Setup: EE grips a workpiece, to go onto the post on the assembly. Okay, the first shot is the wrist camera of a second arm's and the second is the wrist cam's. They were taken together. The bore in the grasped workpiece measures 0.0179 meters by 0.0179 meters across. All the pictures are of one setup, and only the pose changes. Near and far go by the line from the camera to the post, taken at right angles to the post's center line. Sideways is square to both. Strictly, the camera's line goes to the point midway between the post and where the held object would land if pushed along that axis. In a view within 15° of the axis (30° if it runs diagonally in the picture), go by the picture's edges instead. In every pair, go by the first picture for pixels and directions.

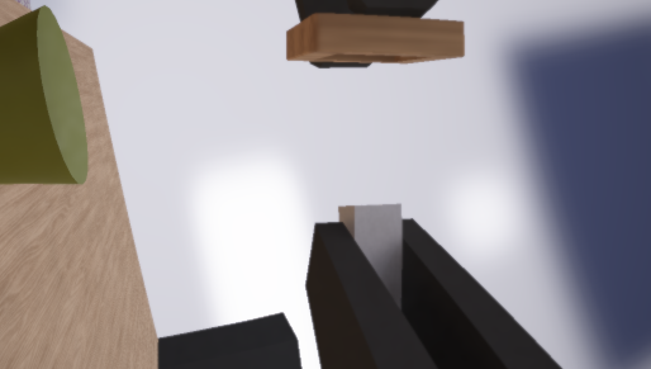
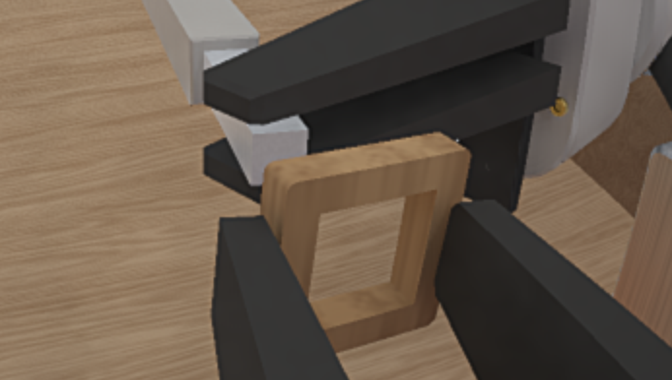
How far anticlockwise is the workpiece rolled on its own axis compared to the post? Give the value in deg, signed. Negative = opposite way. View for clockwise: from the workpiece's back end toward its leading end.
-2
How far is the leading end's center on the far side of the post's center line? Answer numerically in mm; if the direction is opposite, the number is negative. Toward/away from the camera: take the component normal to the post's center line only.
-1.5
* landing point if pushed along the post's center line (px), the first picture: (376, 204)

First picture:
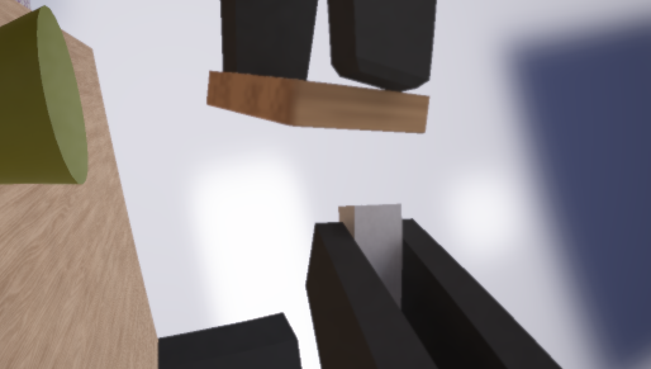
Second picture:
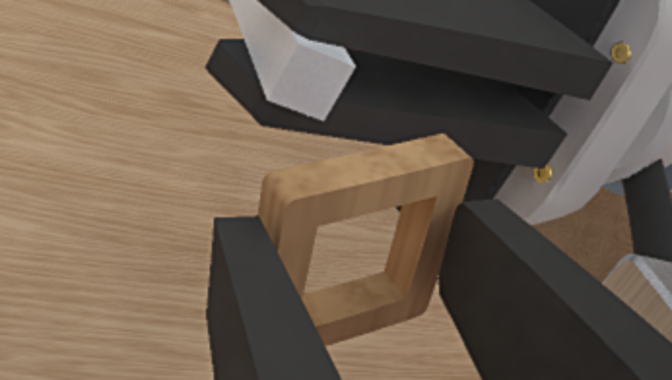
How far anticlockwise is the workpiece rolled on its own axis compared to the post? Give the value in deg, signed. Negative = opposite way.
22
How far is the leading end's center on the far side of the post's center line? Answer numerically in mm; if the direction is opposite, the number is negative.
-12.2
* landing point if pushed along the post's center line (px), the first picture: (315, 206)

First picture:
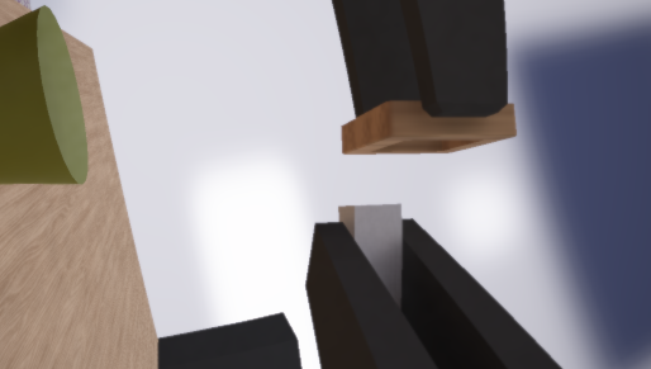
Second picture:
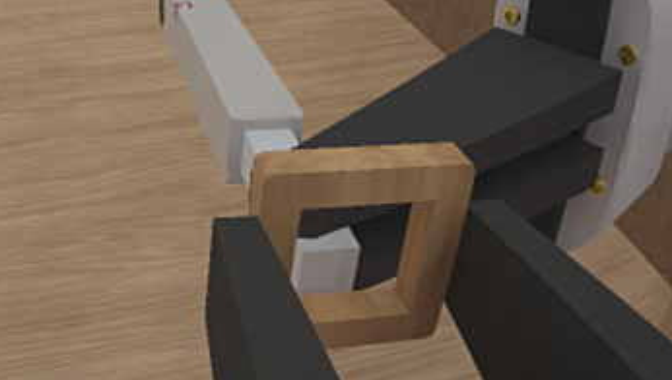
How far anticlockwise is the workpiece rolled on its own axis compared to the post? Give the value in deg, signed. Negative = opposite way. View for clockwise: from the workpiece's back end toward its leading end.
0
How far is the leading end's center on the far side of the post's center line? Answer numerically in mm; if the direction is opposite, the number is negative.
8.5
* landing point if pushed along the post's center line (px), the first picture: (427, 202)

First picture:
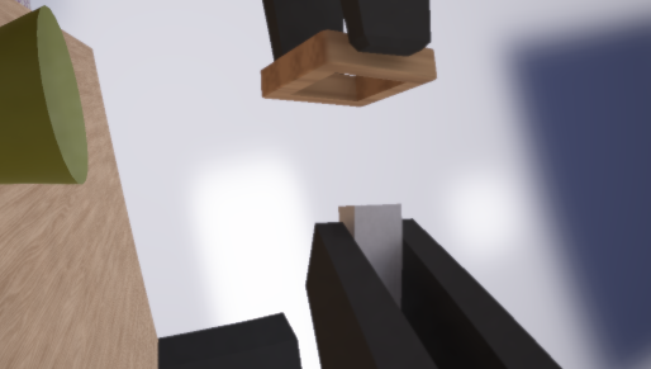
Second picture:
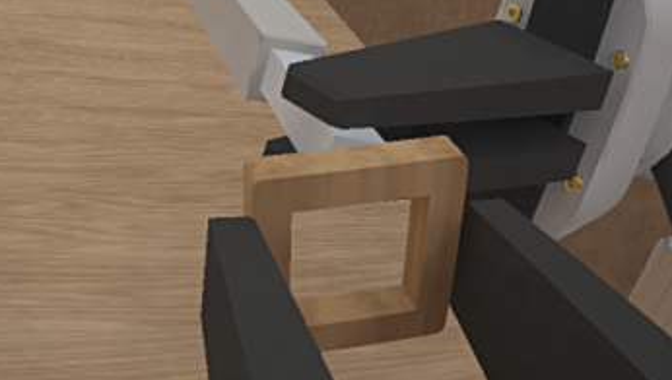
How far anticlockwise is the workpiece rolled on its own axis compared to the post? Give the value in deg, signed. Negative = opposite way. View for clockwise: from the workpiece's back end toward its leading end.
16
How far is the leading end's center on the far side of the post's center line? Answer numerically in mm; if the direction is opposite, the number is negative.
8.7
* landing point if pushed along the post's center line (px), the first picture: (352, 205)

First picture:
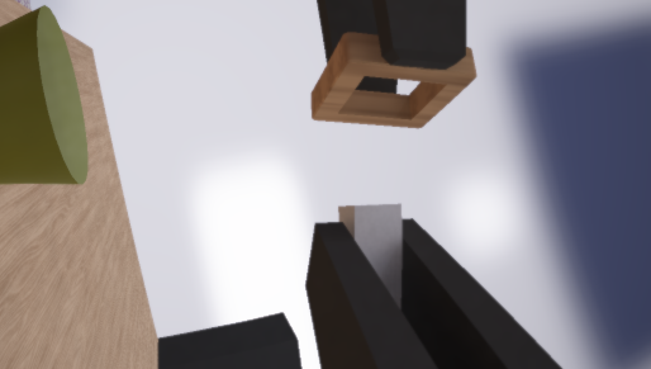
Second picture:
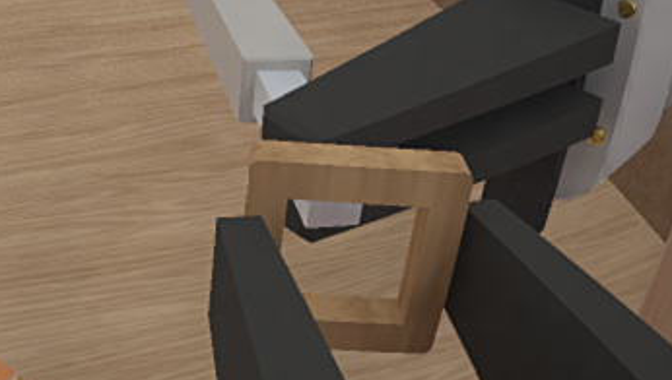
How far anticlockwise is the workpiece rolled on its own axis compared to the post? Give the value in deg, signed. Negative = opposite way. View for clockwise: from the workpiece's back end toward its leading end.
0
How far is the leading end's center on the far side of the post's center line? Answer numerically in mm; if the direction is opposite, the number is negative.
9.2
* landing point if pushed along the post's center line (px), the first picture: (395, 203)
